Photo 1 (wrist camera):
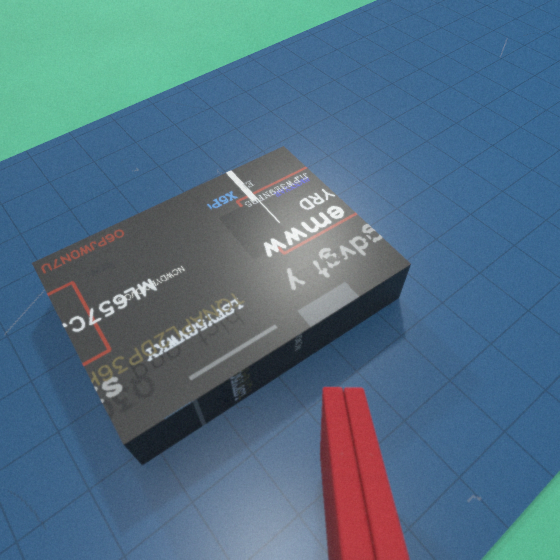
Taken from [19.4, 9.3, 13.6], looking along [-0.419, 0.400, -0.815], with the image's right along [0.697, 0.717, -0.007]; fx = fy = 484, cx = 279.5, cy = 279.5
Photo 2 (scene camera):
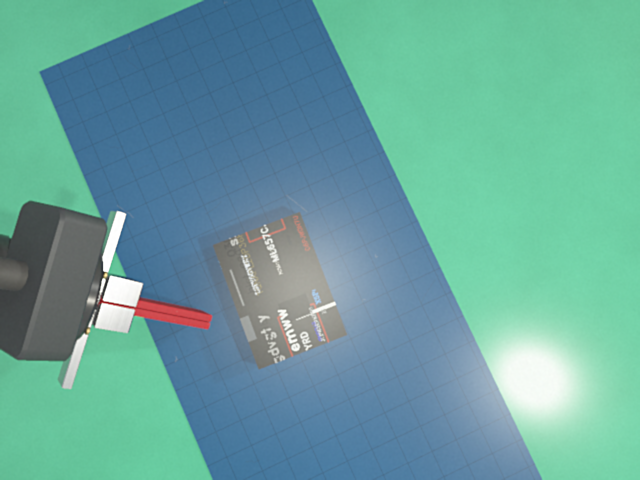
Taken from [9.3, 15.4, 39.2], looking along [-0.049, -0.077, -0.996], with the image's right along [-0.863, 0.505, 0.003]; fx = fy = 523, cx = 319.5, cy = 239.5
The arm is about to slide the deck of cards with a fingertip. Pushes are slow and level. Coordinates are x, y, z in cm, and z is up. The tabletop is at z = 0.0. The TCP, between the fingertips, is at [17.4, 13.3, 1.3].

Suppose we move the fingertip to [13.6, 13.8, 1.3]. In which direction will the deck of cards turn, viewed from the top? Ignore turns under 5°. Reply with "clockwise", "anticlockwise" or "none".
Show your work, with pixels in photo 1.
The push goes from [340, 420] to [256, 316].
In photo 1, it goes mostly up.
The center of mass is at [223, 281]. Projected to the push's height, it's at [222, 273].
The push's line passes through the center of mass.
Pushing up, through the center of mass, slides it with almost no turn.
Answer: none
